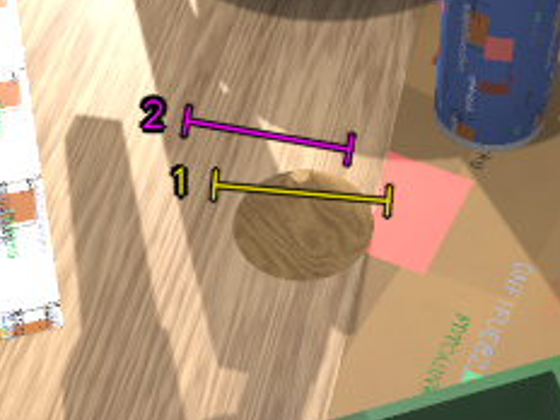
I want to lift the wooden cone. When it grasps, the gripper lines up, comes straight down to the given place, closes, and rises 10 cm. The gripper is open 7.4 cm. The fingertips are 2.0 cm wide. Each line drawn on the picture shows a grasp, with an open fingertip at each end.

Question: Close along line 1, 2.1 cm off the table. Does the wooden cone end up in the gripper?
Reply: No.
